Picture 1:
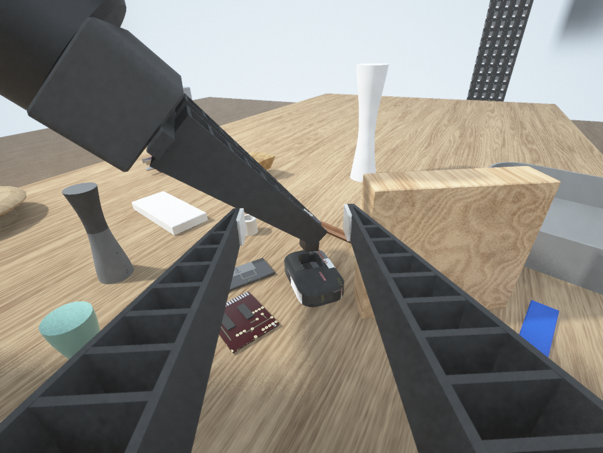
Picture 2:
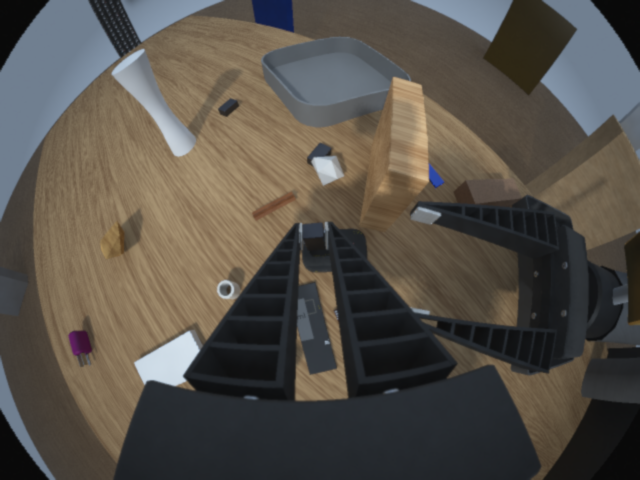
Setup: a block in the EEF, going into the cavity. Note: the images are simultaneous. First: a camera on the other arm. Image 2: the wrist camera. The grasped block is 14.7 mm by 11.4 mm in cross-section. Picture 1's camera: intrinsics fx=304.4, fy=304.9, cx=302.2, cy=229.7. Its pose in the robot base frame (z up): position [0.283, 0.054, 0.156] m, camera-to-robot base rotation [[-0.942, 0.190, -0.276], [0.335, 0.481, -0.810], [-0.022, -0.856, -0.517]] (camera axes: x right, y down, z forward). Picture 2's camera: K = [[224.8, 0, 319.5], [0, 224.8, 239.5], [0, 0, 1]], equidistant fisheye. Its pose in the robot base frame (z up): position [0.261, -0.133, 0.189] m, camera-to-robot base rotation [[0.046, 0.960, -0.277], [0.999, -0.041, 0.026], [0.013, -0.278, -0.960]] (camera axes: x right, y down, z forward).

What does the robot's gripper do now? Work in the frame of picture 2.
Swing the block's back end 7 degrees right and 8 degrees down in the image, pivoting on its bottom. Move the block 4.2 mm right. Then guide it straight in.
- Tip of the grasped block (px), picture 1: (308, 247)
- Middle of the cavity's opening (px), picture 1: (310, 260)
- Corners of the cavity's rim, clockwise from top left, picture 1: (296, 255), (315, 251), (324, 264), (305, 269)
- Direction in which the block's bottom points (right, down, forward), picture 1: [-0.07, 0.92, 0.38]
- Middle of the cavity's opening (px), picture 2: (321, 246)
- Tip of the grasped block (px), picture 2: (316, 243)
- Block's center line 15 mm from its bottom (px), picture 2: (314, 235)
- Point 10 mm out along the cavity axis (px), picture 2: (322, 243)
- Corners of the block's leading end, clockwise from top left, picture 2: (307, 237), (325, 236), (326, 249), (307, 251)
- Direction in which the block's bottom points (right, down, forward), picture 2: [0.10, 0.40, 0.91]
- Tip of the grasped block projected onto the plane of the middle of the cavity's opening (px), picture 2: (316, 246)
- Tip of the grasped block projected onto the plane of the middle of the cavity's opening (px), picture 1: (308, 257)
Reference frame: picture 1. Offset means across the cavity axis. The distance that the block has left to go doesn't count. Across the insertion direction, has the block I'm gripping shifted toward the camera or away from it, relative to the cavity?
It has shifted away from the camera.
